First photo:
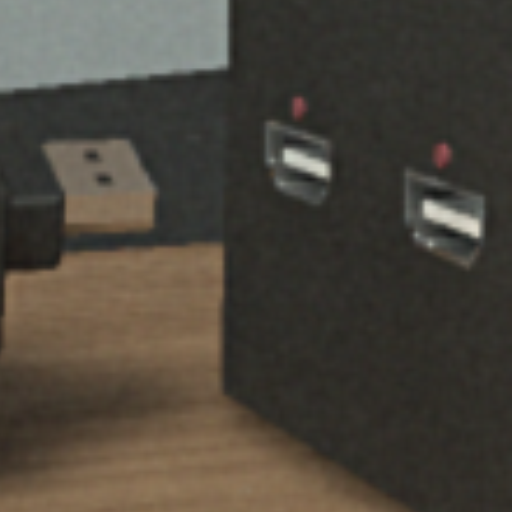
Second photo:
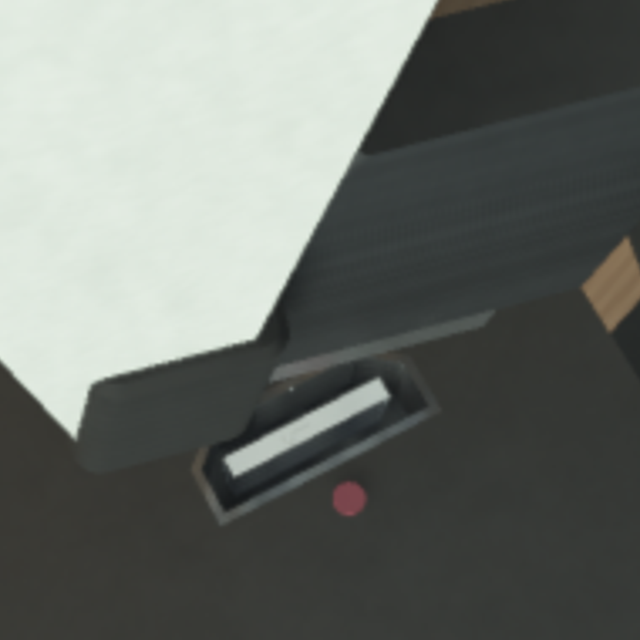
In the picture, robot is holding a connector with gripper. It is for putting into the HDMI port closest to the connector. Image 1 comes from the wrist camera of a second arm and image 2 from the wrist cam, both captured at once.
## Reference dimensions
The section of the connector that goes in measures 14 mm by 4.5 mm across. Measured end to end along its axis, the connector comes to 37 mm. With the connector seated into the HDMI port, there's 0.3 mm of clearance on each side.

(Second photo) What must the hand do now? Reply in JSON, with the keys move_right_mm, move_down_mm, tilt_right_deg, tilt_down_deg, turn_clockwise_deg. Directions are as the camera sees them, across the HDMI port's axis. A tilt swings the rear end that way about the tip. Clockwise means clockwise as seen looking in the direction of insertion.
{"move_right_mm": -2.4, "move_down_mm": 3.2, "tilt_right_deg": -7, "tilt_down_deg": 3, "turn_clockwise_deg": -11}
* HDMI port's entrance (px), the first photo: [298, 164]
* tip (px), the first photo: [141, 188]
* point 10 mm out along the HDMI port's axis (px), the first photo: [200, 171]
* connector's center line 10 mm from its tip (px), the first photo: [35, 192]
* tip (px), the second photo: [353, 321]
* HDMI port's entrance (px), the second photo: [307, 424]
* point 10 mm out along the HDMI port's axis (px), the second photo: [312, 392]
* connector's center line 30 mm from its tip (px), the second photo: [469, 123]
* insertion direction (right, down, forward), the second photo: [0.12, 0.28, 0.95]
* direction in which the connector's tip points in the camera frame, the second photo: [0.00, 0.33, 0.94]
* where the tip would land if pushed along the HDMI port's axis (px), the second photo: [342, 375]
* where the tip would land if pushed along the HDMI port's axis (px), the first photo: [284, 177]
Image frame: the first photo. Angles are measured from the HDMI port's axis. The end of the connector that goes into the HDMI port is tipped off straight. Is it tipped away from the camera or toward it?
toward
